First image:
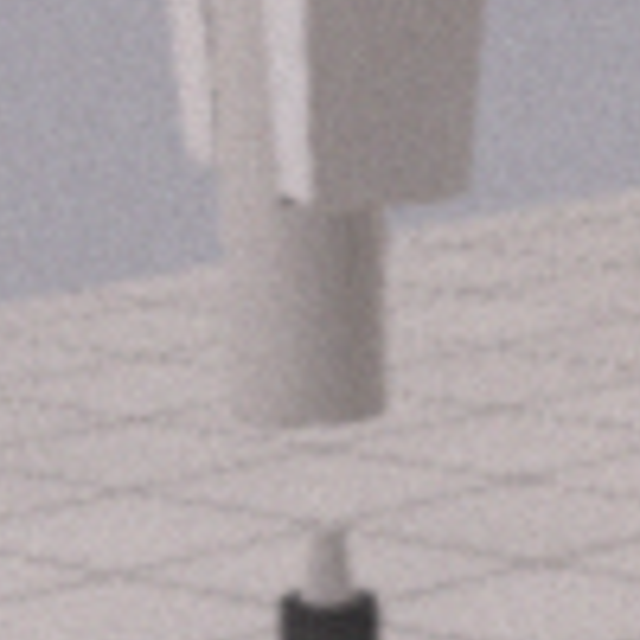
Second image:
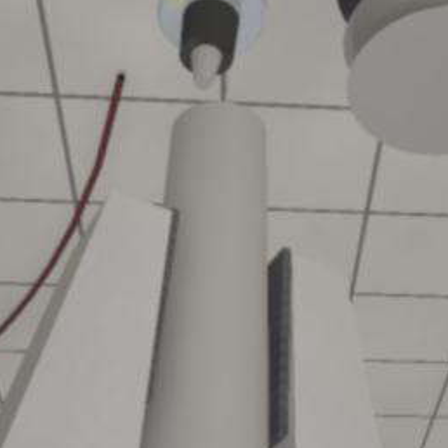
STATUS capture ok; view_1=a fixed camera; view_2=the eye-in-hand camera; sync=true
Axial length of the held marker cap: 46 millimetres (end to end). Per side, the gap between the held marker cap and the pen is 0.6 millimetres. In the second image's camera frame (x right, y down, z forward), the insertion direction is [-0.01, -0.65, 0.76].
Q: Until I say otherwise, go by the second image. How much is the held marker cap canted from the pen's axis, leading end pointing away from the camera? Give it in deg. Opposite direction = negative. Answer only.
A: -1

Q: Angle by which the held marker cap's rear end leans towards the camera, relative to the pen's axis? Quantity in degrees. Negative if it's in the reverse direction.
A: -1

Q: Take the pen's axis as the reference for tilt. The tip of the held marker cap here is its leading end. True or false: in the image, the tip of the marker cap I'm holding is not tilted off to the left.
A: False

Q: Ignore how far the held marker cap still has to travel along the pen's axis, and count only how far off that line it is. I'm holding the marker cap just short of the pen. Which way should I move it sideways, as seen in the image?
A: Left.

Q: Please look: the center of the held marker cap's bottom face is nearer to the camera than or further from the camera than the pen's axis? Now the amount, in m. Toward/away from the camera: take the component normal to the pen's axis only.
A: Further, 0.0009 m
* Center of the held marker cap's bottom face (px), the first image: [309, 415]
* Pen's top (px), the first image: [326, 526]
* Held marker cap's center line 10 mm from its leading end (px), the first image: [304, 272]
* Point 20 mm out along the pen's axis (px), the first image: [319, 241]
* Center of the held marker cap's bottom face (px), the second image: [219, 133]
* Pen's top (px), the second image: [203, 83]
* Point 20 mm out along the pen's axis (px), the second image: [186, 210]
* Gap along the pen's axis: 0.0074 m
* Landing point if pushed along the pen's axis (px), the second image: [223, 90]
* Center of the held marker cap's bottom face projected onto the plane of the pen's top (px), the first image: [312, 519]

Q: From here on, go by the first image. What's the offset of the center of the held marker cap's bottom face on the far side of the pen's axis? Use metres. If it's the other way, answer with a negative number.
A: 0.0026

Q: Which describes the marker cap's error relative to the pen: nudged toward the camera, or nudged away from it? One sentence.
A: It's nudged away from the camera.
